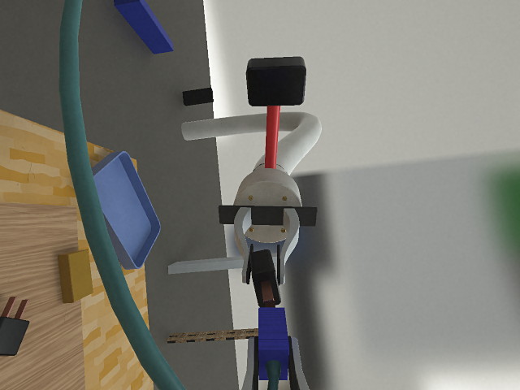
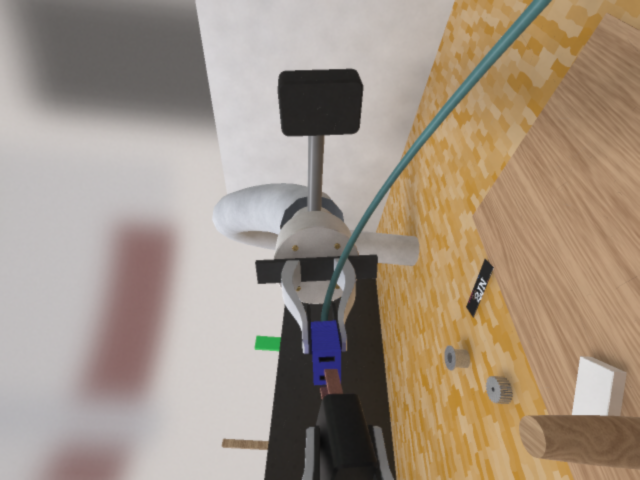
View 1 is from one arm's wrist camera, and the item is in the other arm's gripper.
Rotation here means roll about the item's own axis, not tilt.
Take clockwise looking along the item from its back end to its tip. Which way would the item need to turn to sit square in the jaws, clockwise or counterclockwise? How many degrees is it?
11 deg counterclockwise
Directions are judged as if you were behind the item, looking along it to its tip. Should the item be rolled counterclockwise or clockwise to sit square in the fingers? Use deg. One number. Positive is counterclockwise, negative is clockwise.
11
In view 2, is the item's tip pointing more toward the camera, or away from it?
away
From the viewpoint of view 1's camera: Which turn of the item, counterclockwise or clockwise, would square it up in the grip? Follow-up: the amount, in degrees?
11 deg clockwise
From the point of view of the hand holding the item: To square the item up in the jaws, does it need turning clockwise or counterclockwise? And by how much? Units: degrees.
11 deg counterclockwise
